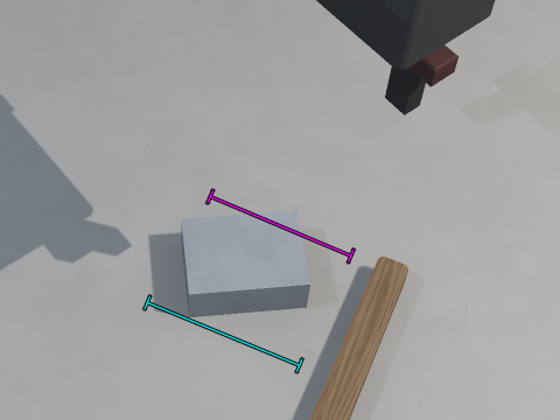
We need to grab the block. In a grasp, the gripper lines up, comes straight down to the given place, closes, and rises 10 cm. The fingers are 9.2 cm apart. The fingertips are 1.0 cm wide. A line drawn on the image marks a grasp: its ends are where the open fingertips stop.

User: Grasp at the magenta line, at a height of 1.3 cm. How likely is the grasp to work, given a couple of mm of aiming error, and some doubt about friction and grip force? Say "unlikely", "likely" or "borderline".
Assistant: unlikely
